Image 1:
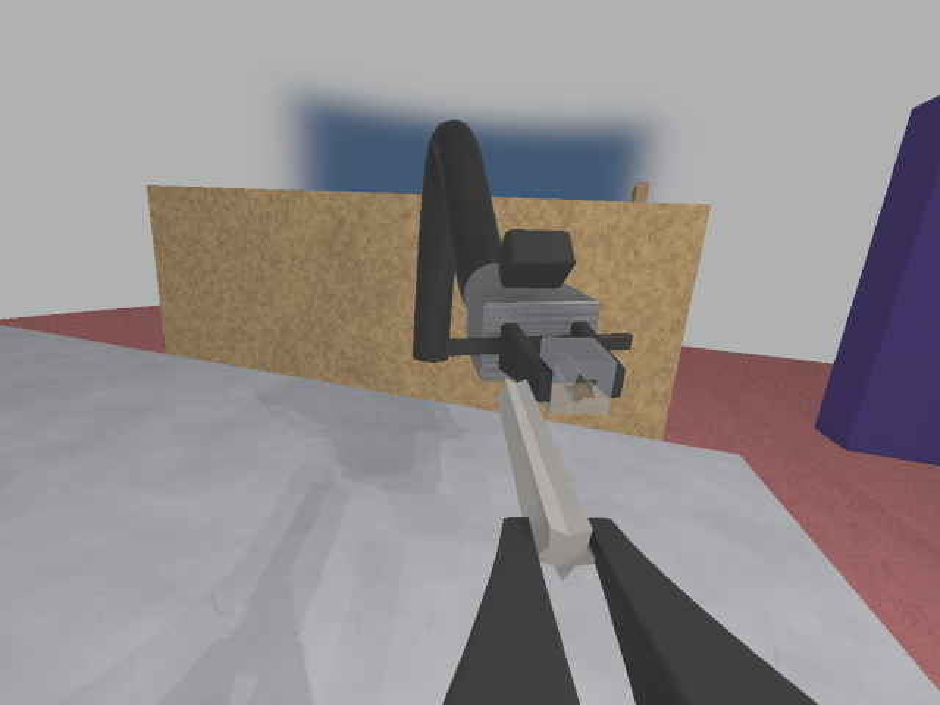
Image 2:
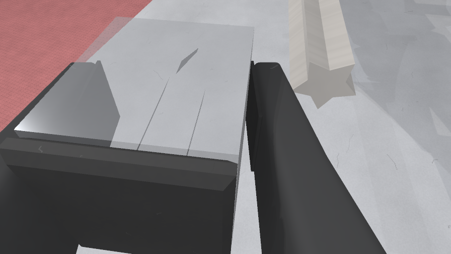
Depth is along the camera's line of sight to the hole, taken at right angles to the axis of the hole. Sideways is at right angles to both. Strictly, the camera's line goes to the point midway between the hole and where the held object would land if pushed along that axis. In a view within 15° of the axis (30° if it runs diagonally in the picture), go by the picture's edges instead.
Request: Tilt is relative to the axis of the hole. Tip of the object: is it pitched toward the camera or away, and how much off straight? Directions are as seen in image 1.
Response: Away, 4°

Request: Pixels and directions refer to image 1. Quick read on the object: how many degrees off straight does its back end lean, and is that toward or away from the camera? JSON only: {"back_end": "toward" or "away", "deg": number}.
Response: {"back_end": "toward", "deg": 4}

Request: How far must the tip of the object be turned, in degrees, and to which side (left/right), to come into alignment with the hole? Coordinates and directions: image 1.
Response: 2 degrees, right

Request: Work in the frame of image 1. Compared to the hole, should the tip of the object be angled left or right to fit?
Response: Right.

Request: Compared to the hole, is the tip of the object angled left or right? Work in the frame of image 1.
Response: Left.

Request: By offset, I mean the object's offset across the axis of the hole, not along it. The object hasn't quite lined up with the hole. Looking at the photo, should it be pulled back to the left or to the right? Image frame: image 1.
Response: It should be pulled back to the right.

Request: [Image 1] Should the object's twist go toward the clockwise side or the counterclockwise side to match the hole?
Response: clockwise

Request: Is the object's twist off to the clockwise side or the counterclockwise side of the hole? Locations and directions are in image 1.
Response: counterclockwise

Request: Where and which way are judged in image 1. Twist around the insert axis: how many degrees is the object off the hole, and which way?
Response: 15°, counterclockwise
